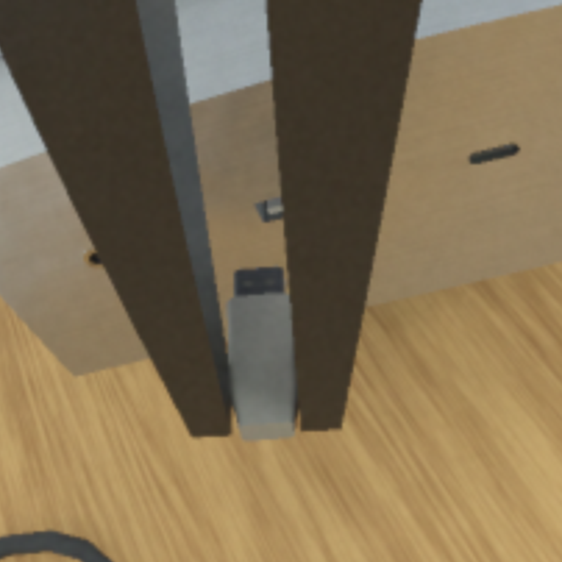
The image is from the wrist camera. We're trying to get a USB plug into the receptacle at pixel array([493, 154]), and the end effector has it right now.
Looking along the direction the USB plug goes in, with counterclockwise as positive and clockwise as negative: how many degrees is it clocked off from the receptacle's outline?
-16°
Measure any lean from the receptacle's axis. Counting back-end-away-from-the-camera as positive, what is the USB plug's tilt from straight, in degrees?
4 degrees
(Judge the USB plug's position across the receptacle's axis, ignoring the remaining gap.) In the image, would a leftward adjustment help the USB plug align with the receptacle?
No
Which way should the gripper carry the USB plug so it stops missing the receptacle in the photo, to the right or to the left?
It should carry it to the right.
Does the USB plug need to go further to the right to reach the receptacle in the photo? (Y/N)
Y
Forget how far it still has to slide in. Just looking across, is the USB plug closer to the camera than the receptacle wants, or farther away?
farther away
